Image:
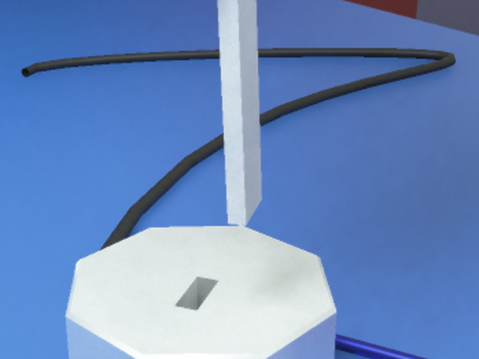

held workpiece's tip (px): (245, 211)
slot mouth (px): (197, 292)
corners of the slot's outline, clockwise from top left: (197, 276), (219, 280), (197, 310), (174, 306)
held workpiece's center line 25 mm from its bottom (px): (242, 124)
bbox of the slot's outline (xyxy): [174, 276, 219, 310]
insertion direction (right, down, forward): [0.03, 0.92, 0.40]
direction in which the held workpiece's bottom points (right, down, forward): [0.07, 0.91, 0.41]
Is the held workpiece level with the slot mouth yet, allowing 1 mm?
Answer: no
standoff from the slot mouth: 28.4 mm
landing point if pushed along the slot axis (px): (244, 303)
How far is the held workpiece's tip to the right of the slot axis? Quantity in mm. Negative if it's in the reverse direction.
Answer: +13.4
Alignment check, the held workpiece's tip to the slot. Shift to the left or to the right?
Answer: left
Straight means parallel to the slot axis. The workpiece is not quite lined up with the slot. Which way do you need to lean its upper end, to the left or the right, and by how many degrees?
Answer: To the right, 2°
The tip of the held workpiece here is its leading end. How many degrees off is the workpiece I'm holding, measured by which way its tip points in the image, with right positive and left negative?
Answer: 2°
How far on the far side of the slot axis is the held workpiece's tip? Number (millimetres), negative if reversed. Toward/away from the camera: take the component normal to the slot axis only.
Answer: -5.4
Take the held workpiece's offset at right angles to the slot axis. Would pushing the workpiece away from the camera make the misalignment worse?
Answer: No
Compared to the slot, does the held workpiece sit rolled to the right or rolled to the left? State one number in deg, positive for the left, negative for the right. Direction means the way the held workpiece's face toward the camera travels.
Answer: -2
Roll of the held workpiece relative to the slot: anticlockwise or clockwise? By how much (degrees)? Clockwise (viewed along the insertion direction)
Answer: anticlockwise, 2°
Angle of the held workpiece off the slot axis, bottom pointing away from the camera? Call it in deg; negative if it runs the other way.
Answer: +1
